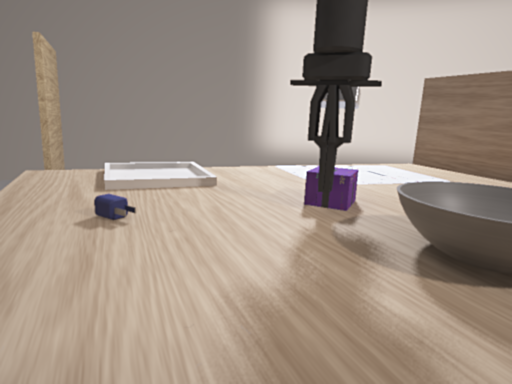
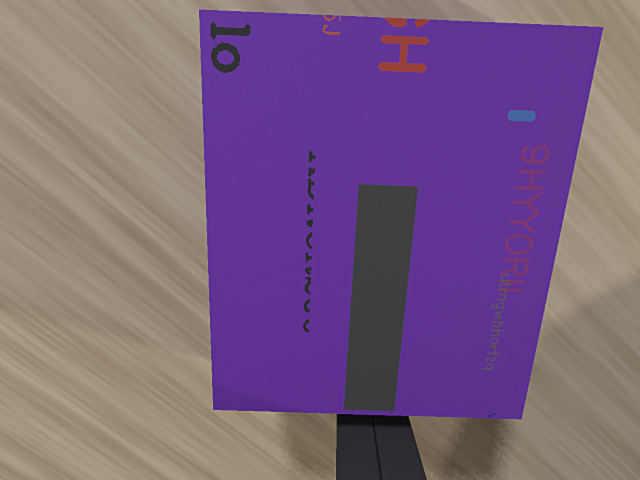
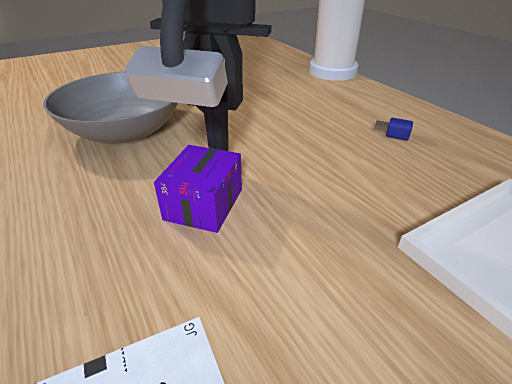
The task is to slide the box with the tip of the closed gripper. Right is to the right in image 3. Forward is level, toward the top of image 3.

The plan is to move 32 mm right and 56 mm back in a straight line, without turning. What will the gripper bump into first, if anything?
The box
